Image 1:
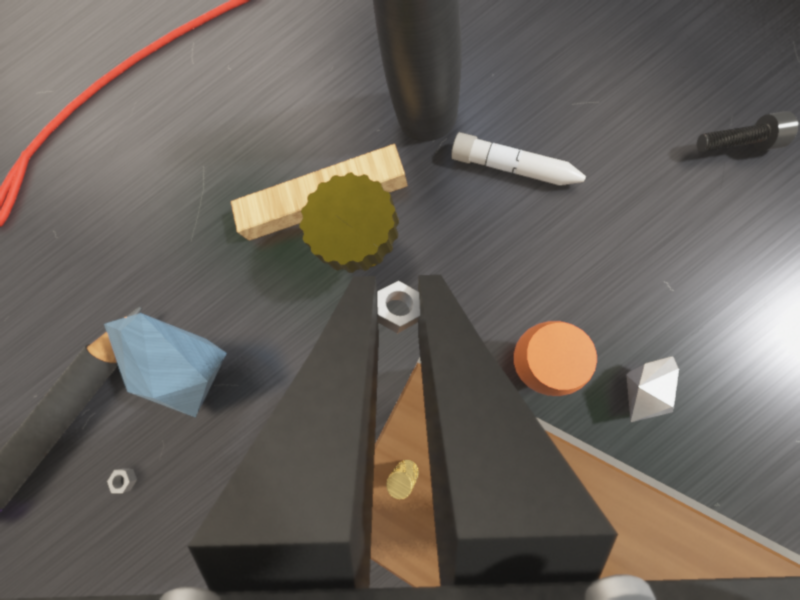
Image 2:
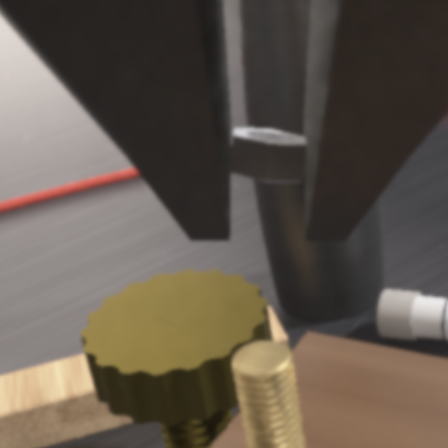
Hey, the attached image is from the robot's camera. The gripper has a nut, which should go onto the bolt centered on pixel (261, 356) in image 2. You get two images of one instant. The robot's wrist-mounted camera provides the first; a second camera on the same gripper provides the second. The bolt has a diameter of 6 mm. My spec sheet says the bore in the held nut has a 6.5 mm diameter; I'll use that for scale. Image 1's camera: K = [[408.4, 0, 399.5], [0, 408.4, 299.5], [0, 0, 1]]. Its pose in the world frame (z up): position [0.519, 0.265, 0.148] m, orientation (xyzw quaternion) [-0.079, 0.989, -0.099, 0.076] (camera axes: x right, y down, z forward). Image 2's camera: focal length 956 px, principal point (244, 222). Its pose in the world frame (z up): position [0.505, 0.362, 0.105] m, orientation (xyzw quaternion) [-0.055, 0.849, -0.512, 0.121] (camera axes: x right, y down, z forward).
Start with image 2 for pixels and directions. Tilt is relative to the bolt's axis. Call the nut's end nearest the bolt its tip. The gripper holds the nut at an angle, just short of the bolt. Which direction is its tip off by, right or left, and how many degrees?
Left, 16.5 degrees
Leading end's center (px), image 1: (396, 312)
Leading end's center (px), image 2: (265, 173)
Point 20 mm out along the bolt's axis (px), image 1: (383, 511)
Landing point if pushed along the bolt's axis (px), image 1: (397, 313)
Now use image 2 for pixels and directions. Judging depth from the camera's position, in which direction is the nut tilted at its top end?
Away from the camera's position
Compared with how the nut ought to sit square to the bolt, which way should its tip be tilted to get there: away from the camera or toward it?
Away from the camera
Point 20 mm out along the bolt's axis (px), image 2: (229, 169)
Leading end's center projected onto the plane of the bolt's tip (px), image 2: (267, 187)
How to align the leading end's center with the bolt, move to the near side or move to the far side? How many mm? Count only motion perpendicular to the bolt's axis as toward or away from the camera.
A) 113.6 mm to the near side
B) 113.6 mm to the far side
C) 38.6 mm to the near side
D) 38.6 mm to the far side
C
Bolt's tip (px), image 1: (399, 485)
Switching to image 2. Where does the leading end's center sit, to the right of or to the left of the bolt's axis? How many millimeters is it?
Right, 3.7 mm
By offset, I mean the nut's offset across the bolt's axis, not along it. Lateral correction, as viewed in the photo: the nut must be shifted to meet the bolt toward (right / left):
Left
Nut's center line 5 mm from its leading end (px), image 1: (399, 303)
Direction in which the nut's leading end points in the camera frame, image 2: [-0.13, 0.96, 0.25]
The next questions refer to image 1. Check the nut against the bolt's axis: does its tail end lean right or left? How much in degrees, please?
Right, 15.1°
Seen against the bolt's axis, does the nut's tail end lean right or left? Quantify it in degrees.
Right, 15.1°
